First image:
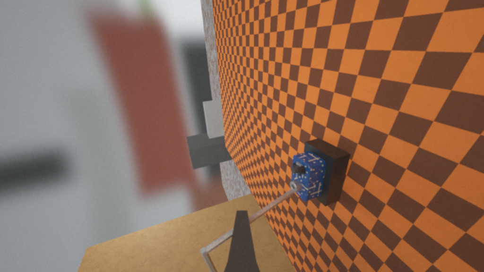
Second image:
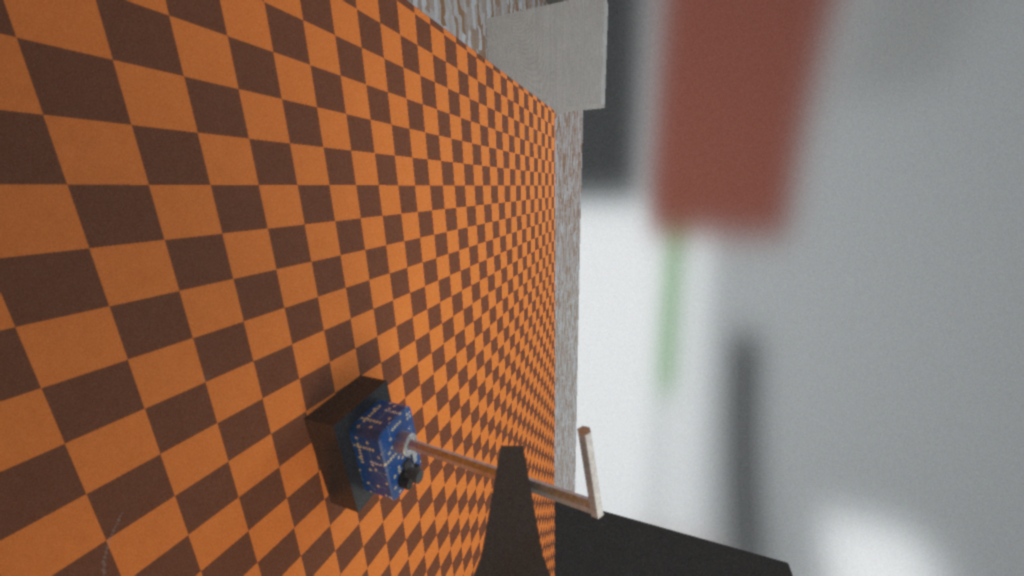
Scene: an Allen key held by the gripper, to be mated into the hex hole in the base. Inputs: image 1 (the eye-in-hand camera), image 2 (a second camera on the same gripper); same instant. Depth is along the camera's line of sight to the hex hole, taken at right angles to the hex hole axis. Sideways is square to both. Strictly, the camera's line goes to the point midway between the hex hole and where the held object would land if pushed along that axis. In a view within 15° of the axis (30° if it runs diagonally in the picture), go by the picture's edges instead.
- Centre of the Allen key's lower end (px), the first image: [292, 191]
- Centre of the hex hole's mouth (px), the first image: [292, 187]
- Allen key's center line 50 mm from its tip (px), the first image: [245, 223]
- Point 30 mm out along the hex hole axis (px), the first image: [262, 197]
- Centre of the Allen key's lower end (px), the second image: [410, 444]
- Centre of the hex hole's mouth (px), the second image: [411, 444]
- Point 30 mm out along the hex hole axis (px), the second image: [470, 460]
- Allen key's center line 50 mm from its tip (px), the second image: [505, 476]
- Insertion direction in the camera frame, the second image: [-0.93, -0.07, 0.35]
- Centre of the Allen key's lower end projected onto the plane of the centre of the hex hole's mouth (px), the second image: [407, 443]
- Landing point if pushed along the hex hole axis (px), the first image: [294, 190]
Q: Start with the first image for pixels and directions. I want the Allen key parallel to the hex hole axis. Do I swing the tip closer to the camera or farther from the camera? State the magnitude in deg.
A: Closer, 1°
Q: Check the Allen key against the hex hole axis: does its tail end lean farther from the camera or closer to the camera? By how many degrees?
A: Closer, 1°
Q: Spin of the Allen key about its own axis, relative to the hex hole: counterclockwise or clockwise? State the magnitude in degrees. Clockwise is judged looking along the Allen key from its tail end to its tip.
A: Unclear from this view: probably between 7° clockwise and 36° counterclockwise. I'd look again from closer, or from another side.
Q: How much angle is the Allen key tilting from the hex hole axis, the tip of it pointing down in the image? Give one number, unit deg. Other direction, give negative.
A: -12
